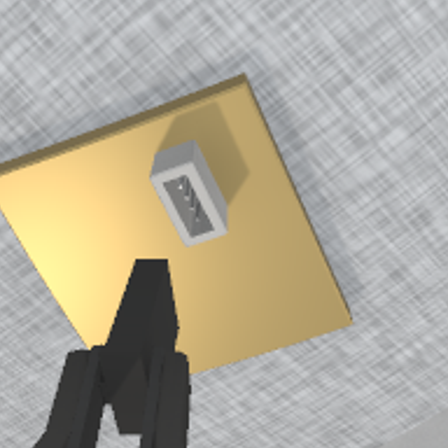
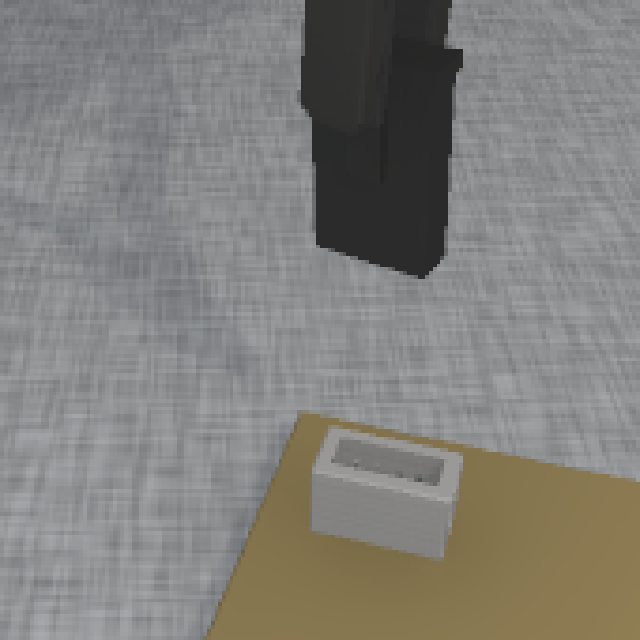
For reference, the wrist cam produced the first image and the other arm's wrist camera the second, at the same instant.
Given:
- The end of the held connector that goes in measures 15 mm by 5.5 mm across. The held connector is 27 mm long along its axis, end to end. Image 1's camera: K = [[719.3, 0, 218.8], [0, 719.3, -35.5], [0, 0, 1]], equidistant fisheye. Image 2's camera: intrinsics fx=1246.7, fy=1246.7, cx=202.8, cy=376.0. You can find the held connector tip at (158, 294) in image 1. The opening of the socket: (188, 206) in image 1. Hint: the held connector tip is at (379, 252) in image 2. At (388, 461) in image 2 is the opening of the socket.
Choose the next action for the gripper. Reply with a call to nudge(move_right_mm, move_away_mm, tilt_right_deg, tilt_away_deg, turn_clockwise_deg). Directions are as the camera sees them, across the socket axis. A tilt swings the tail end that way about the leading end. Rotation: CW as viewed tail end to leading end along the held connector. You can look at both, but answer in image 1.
nudge(3.6, 2.2, 4, 2, -16)
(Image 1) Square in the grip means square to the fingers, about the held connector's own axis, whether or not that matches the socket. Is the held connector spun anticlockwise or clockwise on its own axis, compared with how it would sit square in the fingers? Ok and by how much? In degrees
4° anticlockwise
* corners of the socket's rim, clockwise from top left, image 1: (162, 183), (186, 174), (214, 229), (190, 237)
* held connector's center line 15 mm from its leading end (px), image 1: (143, 346)
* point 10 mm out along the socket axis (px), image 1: (186, 231)
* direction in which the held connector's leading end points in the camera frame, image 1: [0.08, -0.15, 0.99]
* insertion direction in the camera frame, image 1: [0.02, -0.19, 0.98]
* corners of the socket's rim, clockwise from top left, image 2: (340, 437), (445, 459), (438, 486), (331, 462)
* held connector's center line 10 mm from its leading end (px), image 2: (380, 182)
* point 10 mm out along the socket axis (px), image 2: (394, 407)
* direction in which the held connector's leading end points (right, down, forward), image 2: [0.08, 0.76, 0.64]
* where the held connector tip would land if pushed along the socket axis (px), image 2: (359, 464)
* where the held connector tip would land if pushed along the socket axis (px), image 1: (173, 196)
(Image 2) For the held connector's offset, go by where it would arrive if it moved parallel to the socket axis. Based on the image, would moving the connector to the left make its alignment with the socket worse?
Yes
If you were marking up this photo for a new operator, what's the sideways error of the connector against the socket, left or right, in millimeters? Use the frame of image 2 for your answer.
Left, 4.0 mm
